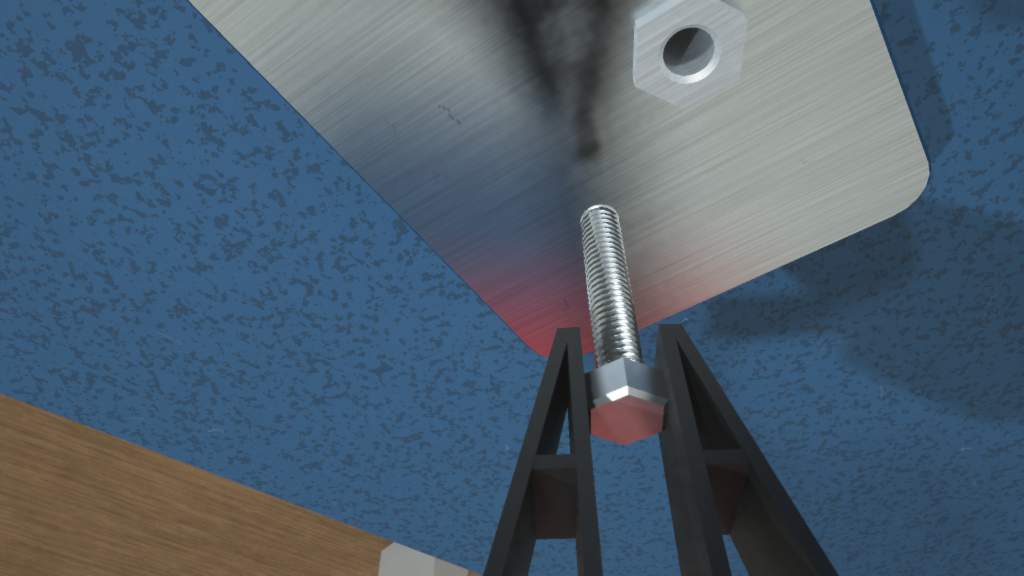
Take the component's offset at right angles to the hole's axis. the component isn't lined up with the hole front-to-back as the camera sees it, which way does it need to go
forward, toward the camera

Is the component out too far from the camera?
Yes

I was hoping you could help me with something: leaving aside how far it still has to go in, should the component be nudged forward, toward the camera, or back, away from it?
forward

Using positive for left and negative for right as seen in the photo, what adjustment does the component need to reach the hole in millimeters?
-18.1 mm
